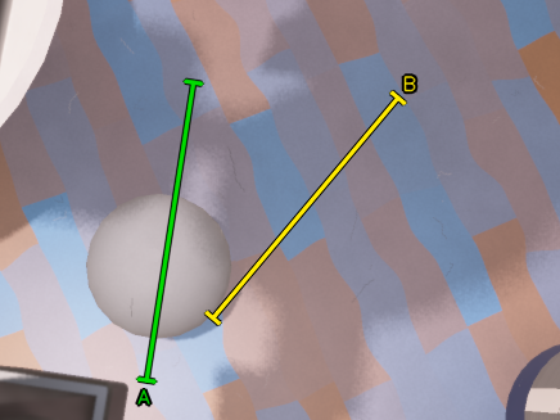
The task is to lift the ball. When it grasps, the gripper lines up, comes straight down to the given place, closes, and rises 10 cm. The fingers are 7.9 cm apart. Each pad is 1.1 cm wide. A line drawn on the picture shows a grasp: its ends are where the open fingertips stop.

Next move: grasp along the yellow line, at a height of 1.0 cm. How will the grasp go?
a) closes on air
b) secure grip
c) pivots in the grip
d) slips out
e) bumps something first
e
